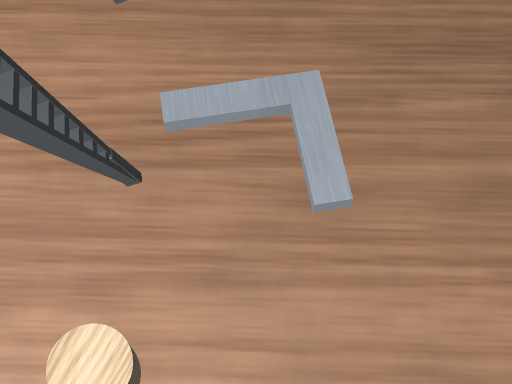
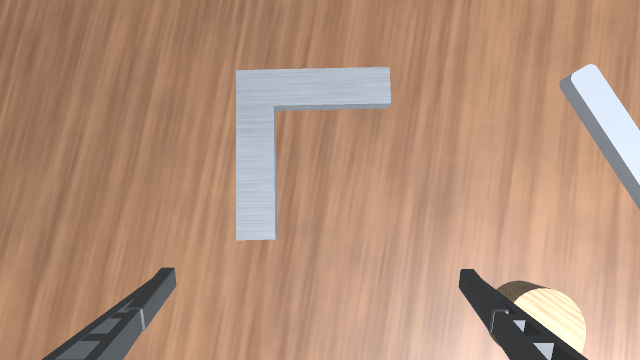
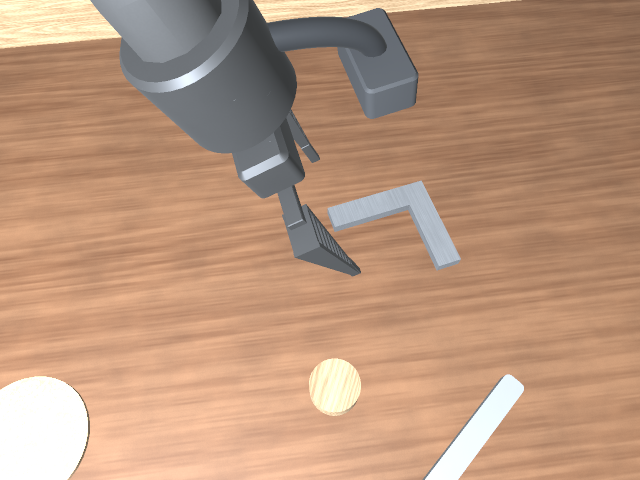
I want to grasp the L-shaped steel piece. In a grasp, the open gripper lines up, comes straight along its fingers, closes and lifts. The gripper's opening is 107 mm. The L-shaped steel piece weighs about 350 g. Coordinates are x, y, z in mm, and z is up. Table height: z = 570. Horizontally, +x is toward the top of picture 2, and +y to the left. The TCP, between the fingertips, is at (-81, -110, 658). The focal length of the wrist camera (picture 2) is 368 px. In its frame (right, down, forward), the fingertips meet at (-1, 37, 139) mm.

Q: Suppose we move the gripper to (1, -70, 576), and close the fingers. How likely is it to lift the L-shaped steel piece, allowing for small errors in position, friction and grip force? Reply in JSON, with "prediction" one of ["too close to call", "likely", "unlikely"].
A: {"prediction": "likely"}
